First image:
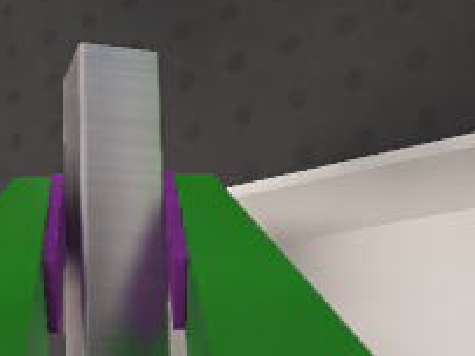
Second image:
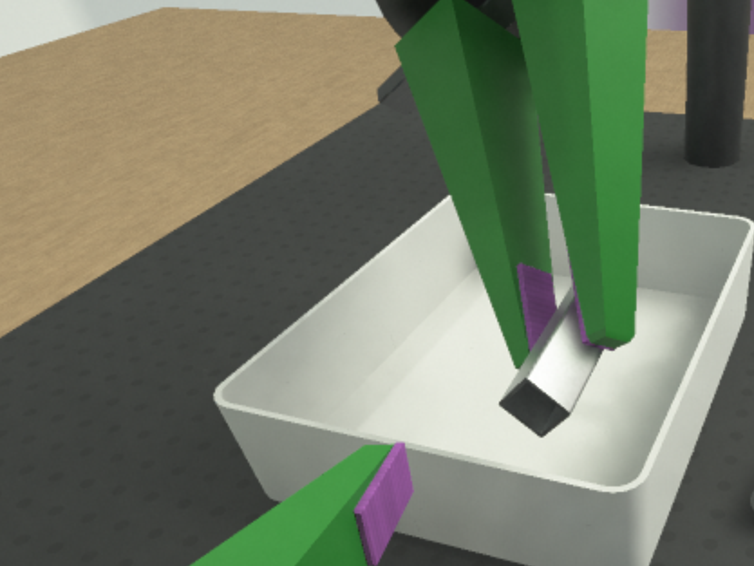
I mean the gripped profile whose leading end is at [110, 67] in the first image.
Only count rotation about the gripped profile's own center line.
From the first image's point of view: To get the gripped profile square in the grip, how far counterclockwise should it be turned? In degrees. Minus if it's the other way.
15.1
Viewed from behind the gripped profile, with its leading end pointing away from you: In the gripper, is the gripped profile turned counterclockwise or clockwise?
clockwise
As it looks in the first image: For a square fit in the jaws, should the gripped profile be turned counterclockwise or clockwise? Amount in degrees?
counterclockwise, 15.1°
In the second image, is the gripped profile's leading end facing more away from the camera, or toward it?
toward
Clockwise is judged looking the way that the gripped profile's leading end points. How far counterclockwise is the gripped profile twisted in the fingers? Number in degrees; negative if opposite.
-15.1
